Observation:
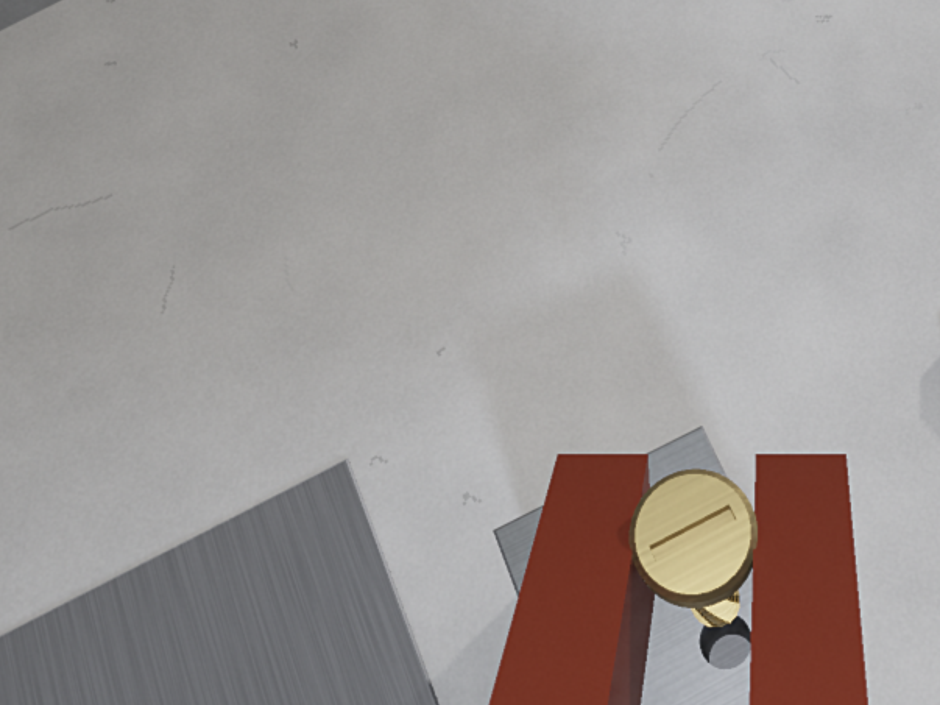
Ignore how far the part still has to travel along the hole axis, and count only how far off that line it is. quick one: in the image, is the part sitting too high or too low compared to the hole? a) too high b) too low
a
